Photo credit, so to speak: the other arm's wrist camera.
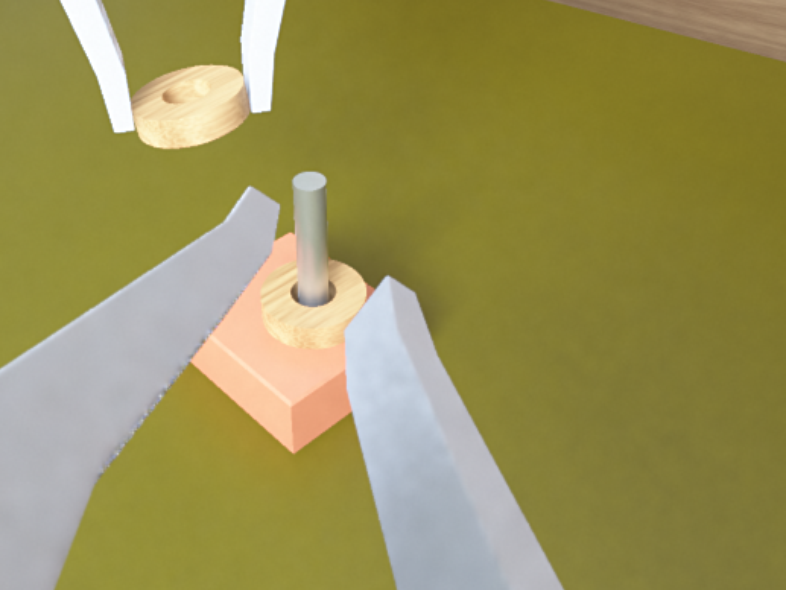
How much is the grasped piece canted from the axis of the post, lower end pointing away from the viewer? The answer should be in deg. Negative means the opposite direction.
-4
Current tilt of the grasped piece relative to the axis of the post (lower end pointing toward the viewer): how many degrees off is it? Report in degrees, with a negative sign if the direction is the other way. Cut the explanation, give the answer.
4
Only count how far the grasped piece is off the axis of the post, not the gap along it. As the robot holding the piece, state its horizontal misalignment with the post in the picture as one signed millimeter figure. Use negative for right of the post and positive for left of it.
+33.4 mm
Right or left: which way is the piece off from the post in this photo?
It's off to the left.
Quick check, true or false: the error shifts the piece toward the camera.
False
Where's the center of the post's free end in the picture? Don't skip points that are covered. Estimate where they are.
(309, 181)
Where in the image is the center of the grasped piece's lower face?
(194, 119)
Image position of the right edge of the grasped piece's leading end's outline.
(250, 107)
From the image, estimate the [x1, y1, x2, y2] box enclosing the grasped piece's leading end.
[139, 92, 250, 148]
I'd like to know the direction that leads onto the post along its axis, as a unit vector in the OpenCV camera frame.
[0.02, 0.80, 0.59]
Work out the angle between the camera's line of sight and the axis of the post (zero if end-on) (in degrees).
56
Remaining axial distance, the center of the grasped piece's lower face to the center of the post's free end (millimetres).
13.8 mm
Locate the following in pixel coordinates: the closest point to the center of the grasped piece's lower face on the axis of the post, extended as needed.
(308, 142)
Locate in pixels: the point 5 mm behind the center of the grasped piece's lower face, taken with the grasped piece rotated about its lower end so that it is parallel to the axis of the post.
(193, 105)
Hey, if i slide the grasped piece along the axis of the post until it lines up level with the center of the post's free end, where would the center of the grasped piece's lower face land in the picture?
(199, 156)
